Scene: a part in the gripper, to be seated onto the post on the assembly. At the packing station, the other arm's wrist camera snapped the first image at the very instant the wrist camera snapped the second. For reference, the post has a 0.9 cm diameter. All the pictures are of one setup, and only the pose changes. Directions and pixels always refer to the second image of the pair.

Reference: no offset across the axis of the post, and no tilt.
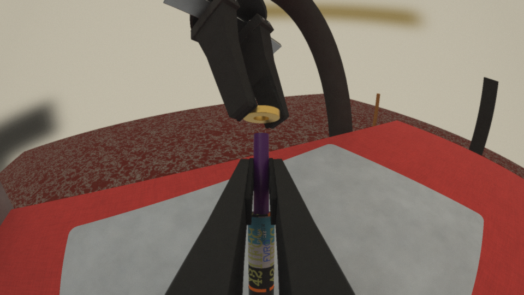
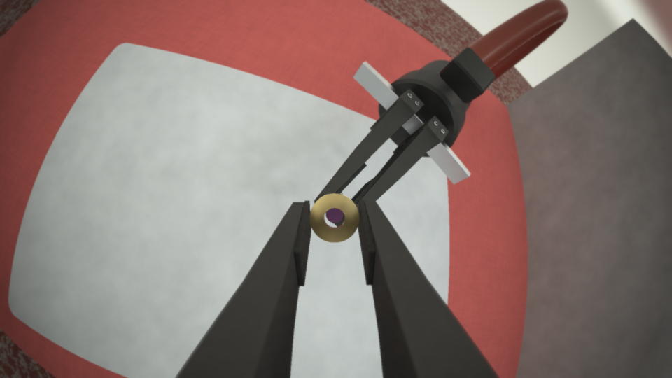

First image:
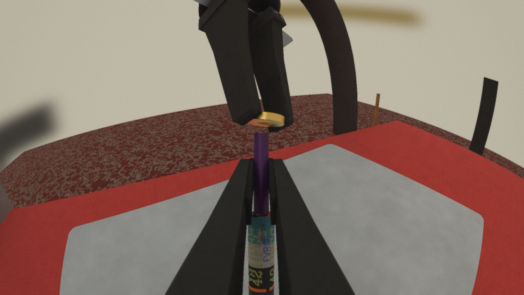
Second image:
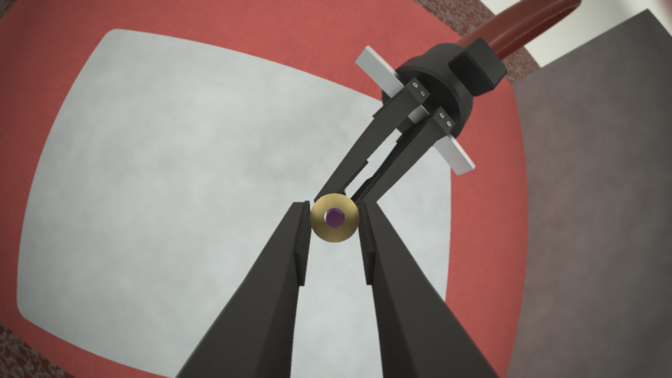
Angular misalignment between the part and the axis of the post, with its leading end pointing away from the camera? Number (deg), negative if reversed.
7
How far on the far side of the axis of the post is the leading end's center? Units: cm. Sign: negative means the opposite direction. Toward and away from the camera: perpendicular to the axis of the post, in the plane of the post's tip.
-0.32
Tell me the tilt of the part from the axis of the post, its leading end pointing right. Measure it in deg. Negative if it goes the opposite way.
0
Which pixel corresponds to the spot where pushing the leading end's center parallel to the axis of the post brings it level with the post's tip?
(334, 213)

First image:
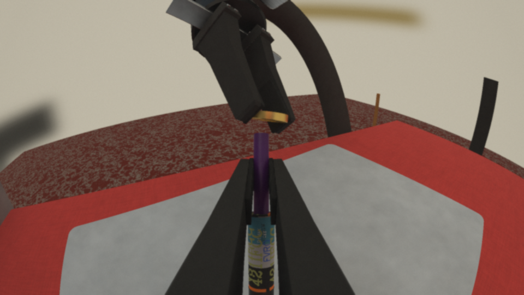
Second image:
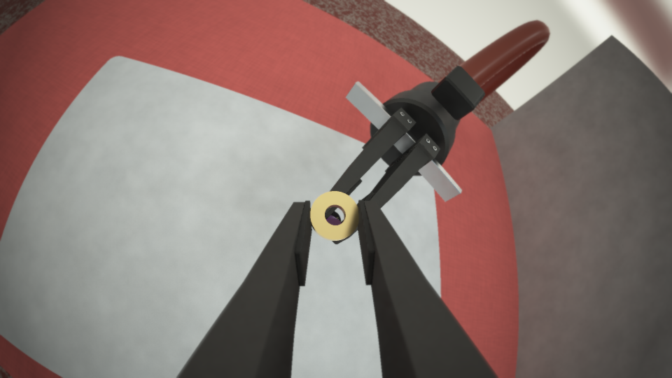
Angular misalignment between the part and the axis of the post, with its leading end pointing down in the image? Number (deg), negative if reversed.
14
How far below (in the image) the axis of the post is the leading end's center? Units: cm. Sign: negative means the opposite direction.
-0.55
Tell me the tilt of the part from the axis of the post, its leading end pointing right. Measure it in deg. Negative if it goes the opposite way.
-5
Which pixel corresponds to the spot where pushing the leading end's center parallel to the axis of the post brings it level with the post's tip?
(333, 216)
